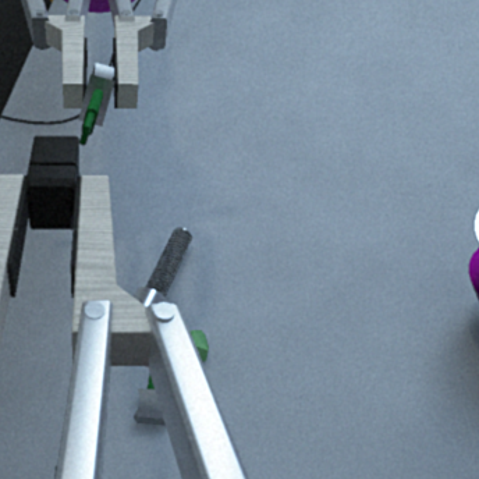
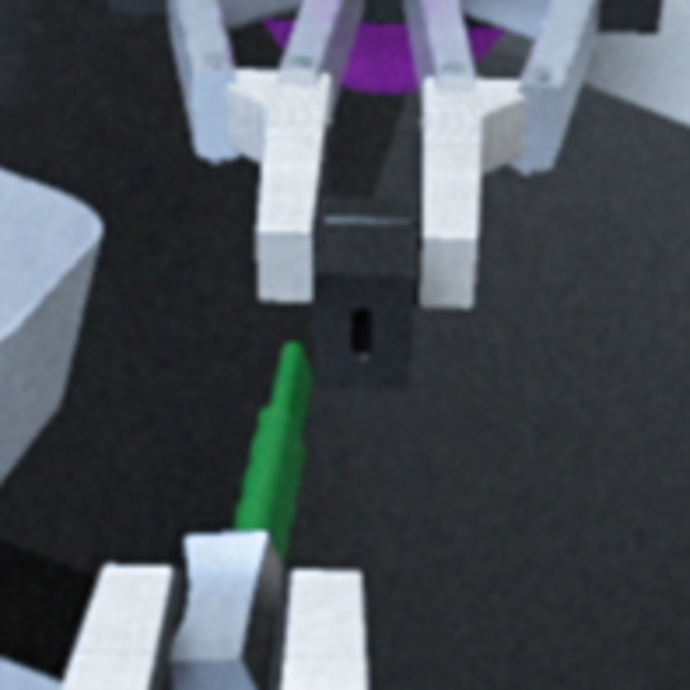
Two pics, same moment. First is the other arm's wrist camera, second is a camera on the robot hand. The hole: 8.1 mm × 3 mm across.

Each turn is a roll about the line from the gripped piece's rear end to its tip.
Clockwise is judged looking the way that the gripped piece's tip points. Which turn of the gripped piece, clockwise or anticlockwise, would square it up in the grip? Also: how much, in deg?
14° clockwise
